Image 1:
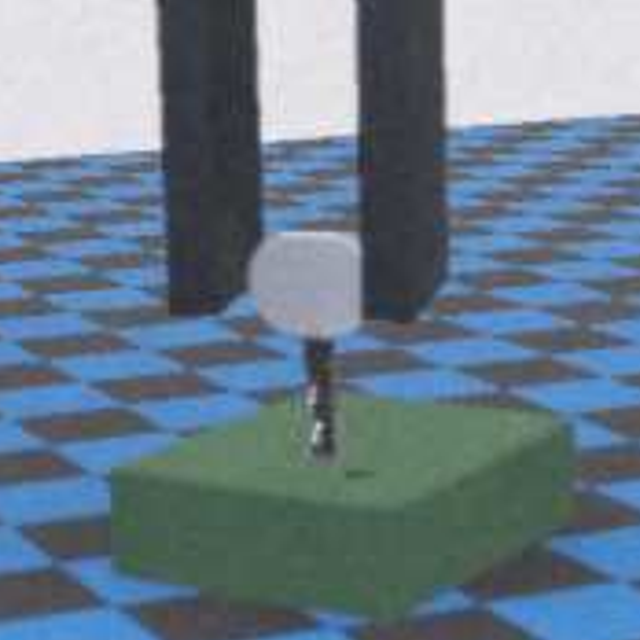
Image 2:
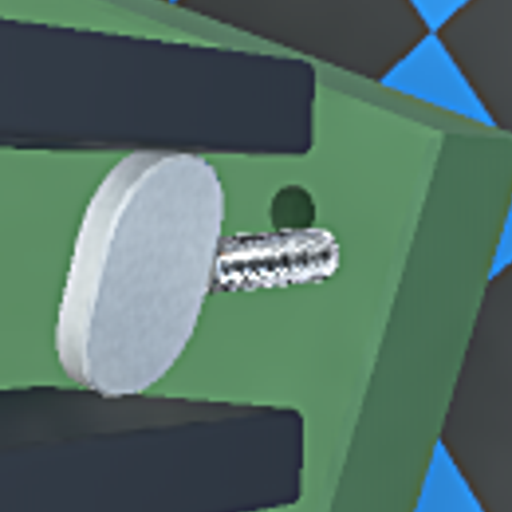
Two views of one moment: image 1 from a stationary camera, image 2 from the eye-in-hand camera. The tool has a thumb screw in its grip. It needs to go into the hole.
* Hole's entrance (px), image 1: [360, 474]
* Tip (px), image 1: [326, 457]
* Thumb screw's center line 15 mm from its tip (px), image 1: [317, 333]
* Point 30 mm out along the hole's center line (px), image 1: [357, 229]
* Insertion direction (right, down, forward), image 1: [0.02, 0.98, 0.20]
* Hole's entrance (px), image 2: [292, 212]
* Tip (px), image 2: [318, 254]
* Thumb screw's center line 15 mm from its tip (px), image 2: [196, 266]
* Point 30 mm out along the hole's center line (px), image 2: [30, 206]
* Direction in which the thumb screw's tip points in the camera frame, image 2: [0.54, -0.02, 0.84]
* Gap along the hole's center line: 3.3 mm
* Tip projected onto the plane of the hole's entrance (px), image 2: [342, 254]
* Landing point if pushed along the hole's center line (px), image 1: [326, 483]

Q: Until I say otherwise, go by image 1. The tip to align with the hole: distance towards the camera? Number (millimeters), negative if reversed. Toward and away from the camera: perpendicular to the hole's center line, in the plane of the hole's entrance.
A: -4.1

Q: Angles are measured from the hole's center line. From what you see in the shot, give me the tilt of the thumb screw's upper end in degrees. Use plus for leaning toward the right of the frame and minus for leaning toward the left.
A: -3°

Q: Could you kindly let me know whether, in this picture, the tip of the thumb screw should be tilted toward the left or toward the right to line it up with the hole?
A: The tip should be tilted toward the left.
